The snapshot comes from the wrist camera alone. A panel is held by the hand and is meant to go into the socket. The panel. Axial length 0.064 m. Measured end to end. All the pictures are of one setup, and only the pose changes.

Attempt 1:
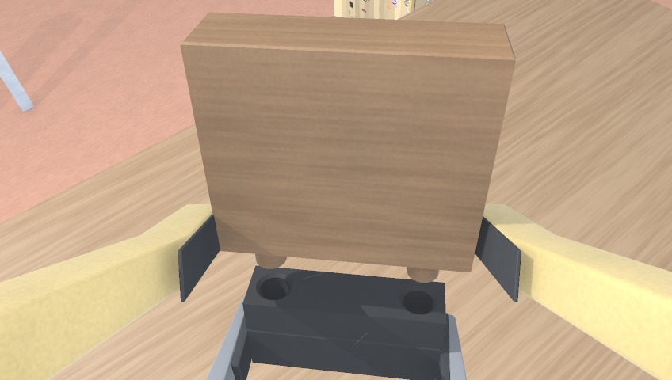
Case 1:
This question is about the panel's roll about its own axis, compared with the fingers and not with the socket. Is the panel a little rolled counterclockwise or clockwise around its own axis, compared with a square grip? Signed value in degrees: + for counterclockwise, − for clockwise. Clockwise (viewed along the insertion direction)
-7
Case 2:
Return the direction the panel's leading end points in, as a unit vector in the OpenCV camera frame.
[0.01, 0.79, 0.61]

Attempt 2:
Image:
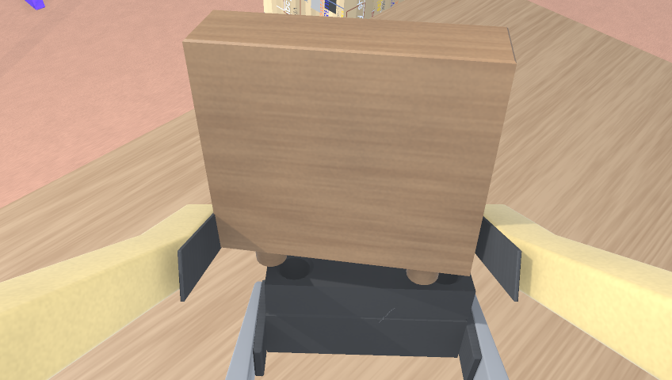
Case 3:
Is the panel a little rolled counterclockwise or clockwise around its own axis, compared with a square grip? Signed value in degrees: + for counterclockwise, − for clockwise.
-9
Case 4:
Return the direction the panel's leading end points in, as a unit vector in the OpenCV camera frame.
[0.00, 0.79, 0.61]
